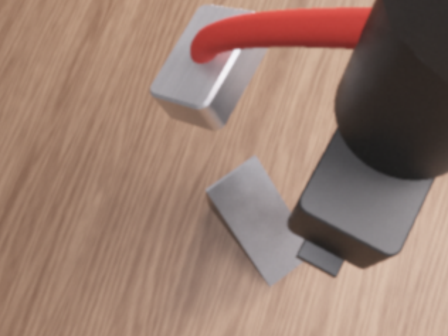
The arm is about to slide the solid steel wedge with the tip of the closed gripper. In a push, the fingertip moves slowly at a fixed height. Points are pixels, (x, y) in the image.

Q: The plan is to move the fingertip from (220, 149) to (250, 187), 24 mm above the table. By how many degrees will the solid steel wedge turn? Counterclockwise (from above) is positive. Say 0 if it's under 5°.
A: -12
